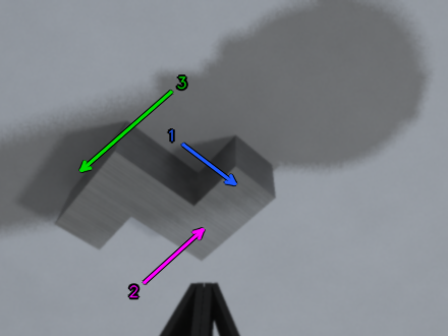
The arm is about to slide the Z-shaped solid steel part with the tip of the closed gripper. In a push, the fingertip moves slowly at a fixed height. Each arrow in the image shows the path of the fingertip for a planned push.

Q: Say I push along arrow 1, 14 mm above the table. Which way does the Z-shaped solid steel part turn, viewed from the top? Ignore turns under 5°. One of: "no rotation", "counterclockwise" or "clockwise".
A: clockwise
